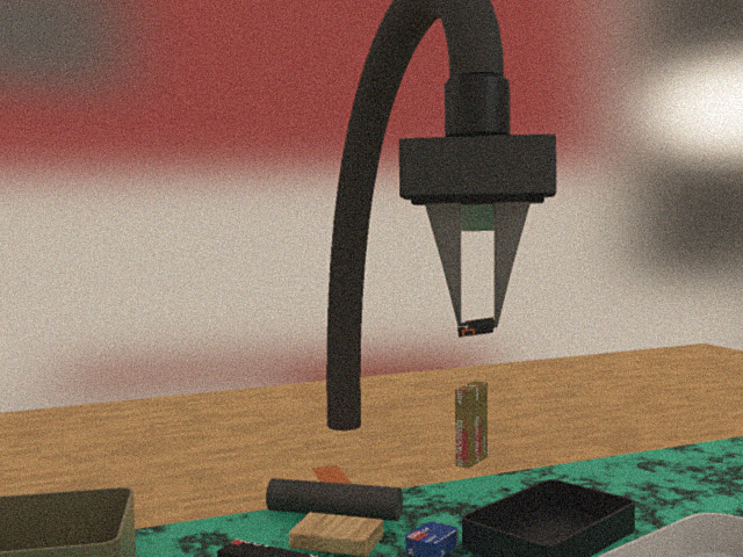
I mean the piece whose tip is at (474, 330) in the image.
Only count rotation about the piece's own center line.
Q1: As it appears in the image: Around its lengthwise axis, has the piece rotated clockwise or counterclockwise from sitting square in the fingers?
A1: Counterclockwise

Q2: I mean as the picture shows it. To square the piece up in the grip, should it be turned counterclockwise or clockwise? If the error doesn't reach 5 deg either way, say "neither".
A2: Clockwise

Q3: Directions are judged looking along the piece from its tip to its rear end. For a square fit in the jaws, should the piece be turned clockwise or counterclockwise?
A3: Clockwise

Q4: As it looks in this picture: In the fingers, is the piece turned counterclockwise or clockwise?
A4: Counterclockwise

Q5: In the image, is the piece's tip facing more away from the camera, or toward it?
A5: Toward
